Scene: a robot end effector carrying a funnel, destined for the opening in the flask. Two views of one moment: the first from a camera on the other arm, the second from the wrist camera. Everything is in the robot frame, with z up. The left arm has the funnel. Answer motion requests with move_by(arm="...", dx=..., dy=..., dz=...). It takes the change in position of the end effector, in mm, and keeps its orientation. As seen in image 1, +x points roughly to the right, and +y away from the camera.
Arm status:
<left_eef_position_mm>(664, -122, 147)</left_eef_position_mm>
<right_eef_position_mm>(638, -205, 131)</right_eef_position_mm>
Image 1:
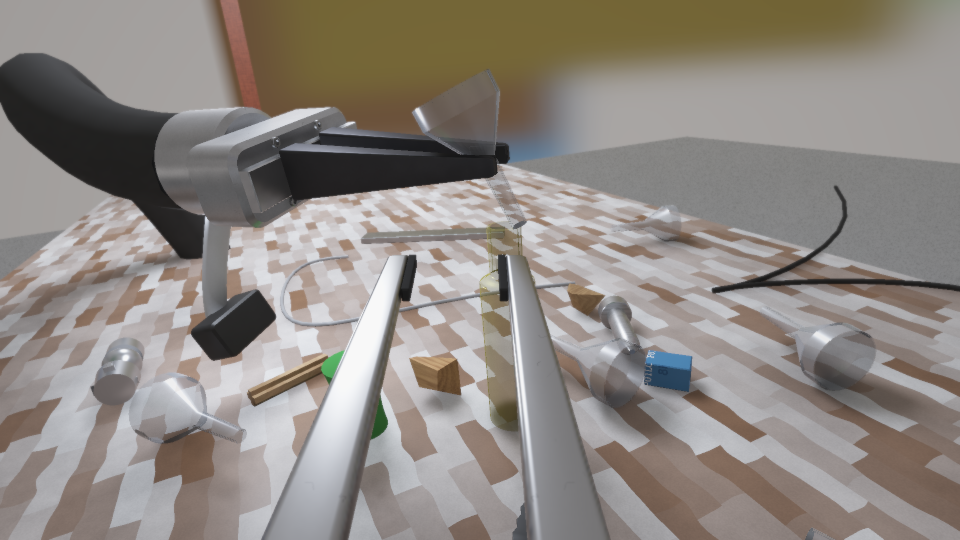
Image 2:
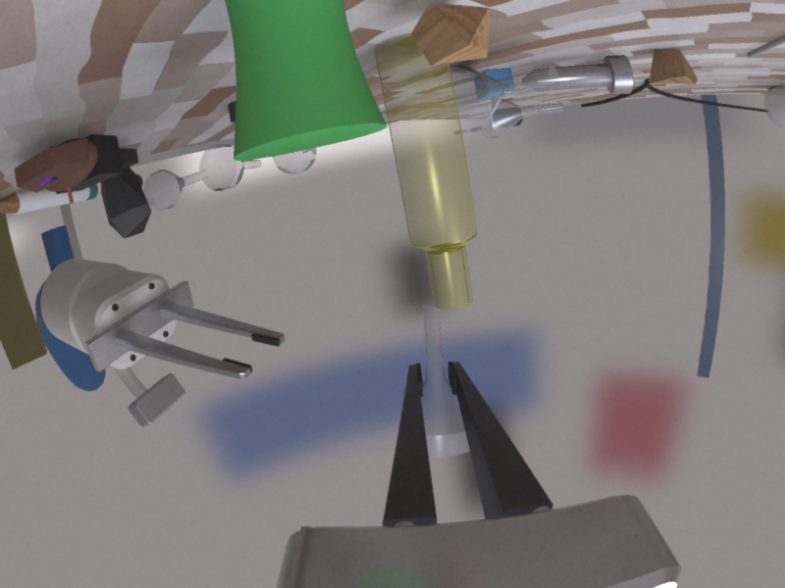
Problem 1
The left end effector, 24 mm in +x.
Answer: move_by(arm="left", dx=24, dy=0, dz=0)
